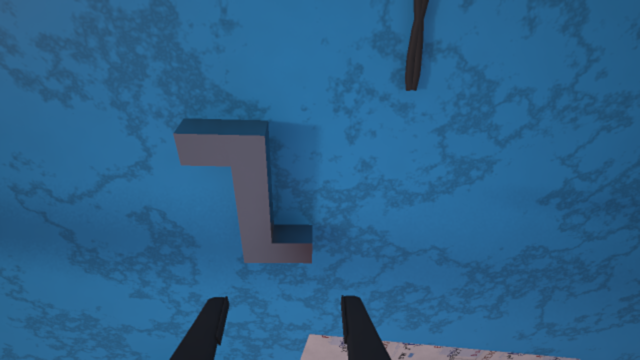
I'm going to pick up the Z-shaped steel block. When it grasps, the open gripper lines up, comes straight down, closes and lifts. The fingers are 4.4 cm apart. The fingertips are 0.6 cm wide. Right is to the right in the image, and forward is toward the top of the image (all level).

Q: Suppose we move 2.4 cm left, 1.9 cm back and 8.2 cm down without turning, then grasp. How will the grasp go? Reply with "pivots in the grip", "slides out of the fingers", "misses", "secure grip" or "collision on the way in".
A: secure grip

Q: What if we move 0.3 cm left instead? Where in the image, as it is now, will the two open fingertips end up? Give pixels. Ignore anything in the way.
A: (222, 300) and (334, 299)

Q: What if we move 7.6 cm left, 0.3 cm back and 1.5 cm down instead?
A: (58, 278) and (162, 277)

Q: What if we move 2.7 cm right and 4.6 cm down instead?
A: (300, 218) and (387, 218)

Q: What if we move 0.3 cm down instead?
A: (229, 294) and (340, 293)

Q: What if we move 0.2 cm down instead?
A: (229, 295) and (340, 294)

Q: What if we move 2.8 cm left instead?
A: (155, 301) and (269, 300)
